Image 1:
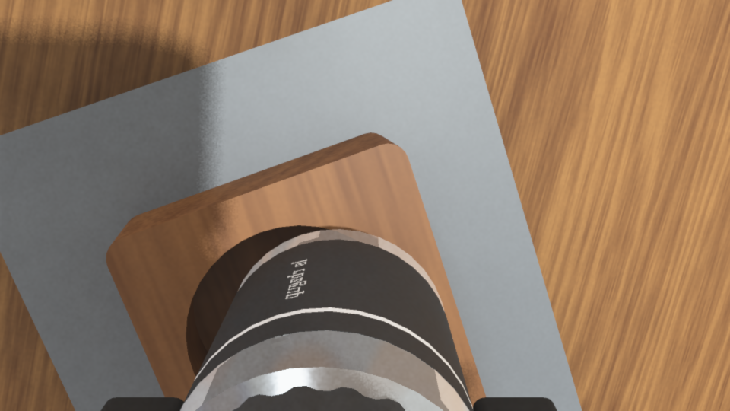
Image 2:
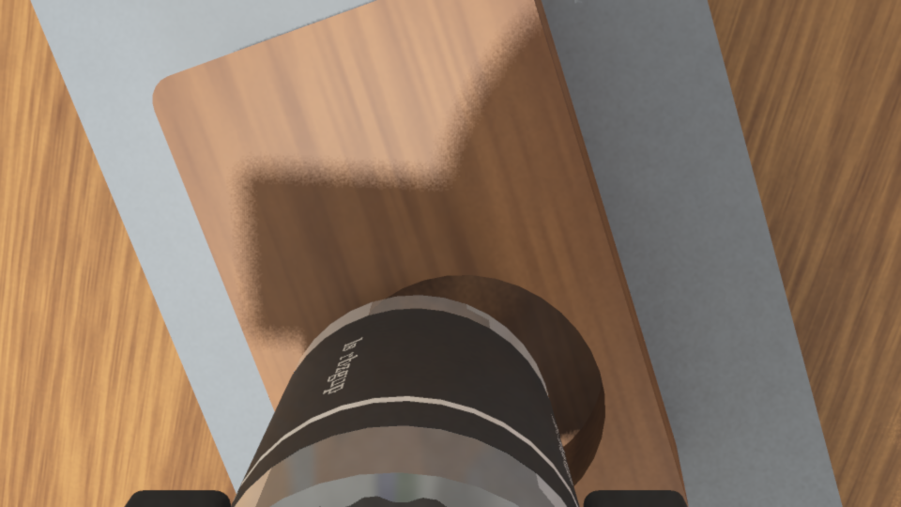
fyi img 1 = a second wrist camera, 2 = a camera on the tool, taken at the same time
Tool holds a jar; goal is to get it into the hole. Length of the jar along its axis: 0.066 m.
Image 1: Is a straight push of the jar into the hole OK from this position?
Not yet. Swing the jar's rear end 9° right, pivoting on its leading end. Move the jar 6.7 mm left. Then push it straight in.
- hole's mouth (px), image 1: [298, 332]
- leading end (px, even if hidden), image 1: [338, 329]
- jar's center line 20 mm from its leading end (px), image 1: [333, 385]
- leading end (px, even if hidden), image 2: [417, 417]
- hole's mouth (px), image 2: [467, 405]
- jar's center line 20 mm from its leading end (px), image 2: [411, 488]
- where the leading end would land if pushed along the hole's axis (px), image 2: [421, 410]
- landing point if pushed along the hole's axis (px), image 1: [336, 324]
